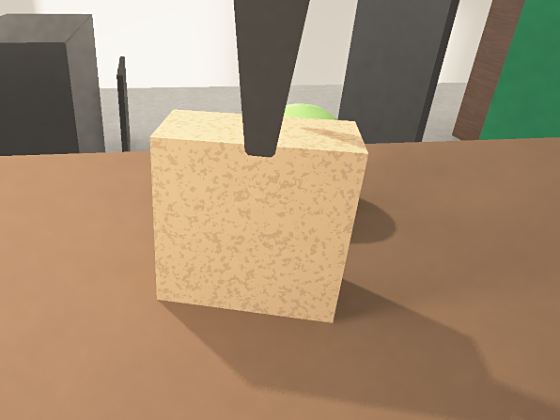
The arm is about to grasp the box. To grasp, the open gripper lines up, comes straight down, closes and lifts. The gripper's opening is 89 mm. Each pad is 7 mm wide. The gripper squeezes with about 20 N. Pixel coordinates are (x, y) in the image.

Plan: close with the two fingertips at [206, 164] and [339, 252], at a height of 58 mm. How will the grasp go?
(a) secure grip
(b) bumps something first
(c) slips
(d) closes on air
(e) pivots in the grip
b
